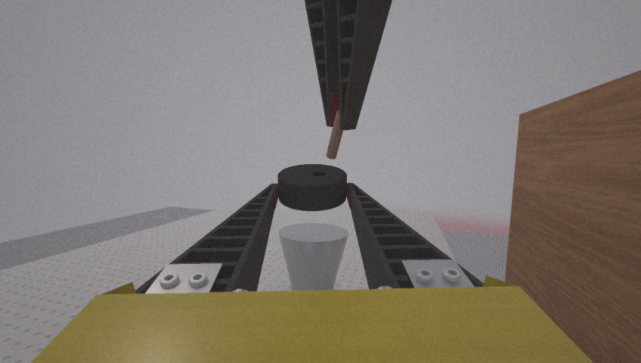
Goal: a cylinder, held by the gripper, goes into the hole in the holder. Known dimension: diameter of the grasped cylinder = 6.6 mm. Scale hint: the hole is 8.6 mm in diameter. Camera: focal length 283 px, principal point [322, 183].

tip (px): [331, 156]
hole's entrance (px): [318, 173]
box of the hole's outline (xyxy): [312, 171, 325, 176]
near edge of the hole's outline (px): [318, 176]
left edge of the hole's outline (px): [312, 173]
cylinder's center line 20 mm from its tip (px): [338, 128]
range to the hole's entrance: 17.8 cm
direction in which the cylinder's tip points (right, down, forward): [-0.19, 0.78, 0.60]
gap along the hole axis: 10 mm
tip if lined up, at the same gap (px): [318, 158]
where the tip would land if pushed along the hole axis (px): [330, 171]

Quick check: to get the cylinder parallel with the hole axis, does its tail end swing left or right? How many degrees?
left, 11.1°

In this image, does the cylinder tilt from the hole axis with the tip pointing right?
no

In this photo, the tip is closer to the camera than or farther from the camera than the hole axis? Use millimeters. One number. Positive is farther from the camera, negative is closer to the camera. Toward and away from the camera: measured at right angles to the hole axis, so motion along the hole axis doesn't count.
6

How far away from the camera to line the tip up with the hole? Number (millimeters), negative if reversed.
-6

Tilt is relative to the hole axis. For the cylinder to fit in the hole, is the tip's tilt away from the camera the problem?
Yes
